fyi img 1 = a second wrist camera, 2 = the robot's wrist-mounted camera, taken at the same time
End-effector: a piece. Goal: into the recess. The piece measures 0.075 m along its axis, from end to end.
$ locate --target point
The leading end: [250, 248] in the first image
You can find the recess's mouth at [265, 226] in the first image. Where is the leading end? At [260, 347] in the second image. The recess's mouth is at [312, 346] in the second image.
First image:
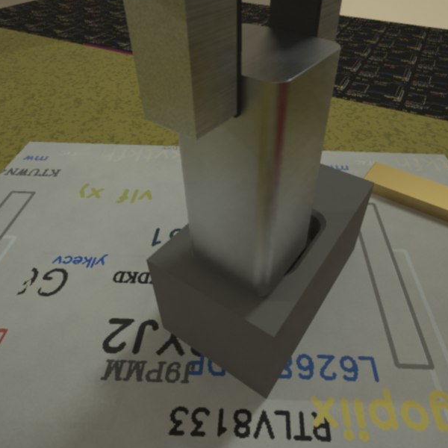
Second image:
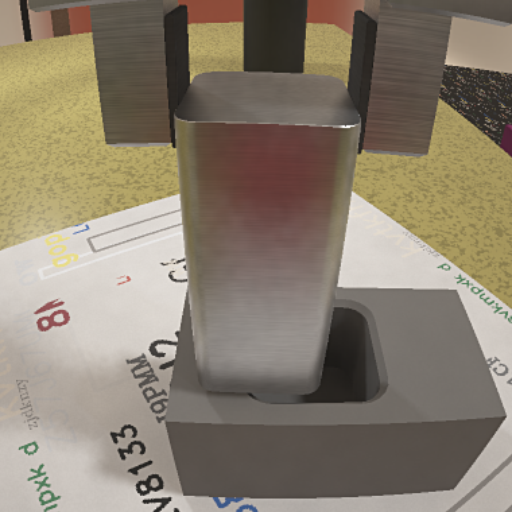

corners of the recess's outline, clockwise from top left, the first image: [199, 234], [251, 186], [327, 217], [283, 278]
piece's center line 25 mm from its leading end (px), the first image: [251, 198]
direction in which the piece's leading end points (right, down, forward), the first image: [-0.02, 0.76, 0.65]
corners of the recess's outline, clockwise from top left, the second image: [249, 301], [365, 303], [385, 397], [246, 397]
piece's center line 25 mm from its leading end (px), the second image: [262, 282]
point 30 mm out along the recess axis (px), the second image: [323, 268]
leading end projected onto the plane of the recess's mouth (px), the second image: [260, 352]
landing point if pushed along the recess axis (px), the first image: [249, 252]

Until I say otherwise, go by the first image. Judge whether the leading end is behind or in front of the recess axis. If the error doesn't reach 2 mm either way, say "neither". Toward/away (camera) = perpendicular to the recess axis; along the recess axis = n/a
in front

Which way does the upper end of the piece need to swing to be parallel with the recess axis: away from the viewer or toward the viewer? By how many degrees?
0°

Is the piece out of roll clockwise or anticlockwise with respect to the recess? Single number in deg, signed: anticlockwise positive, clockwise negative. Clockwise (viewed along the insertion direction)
-1

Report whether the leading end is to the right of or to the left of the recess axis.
left

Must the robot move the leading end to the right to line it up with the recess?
yes
